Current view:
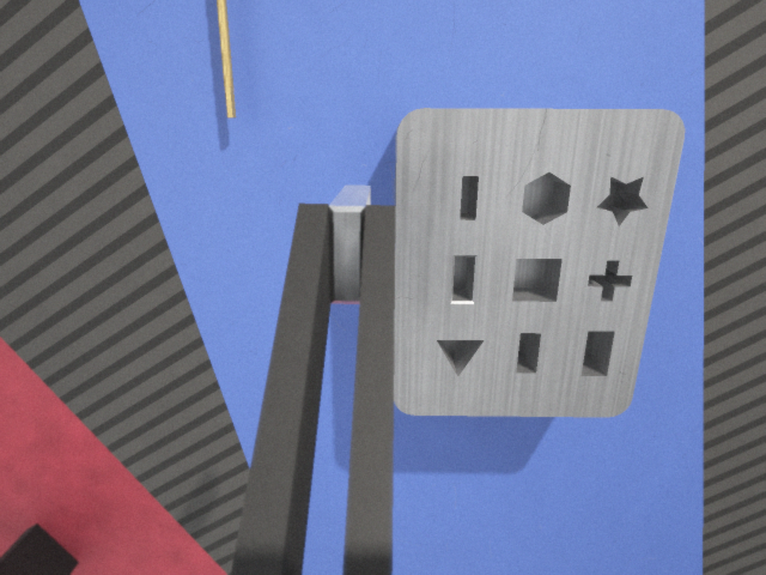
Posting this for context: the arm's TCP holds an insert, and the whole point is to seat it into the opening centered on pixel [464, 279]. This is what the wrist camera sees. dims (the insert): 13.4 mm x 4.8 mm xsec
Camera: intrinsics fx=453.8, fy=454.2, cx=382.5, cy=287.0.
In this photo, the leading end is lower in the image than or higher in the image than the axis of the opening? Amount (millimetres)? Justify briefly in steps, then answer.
Leading end at [358, 220], opening at [464, 279]
Gap along the axis ≈ 54.7 mm
Pushed straight in, it lands at [369, 190]
Its miss has a component of 89.0 px up in the image
Scale that way ≈ 3.09 px/mm
Offset = 89.0 / 3.09 = 28.8 mm
Final answer: Higher, 28.8 mm
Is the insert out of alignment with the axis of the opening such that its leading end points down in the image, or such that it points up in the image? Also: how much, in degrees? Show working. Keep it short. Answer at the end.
Leading end at [358, 220]
30 mm back along its center line: [347, 257]
If it were straight, that would be at [343, 257]
The difference has a component of 0.2 px up in the image
At about 7.33 px/mm, that's 0.2 / 7.33 = 0.0 mm
Its rear end leans asin(0.0 / 30) = 0° that way
Final answer: 0°
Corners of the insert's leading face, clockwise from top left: [349, 188], [367, 188], [366, 250], [349, 250]
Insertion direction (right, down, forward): [0.01, -0.31, 0.95]
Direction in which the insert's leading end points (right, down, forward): [0.00, -0.31, 0.95]
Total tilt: 1°
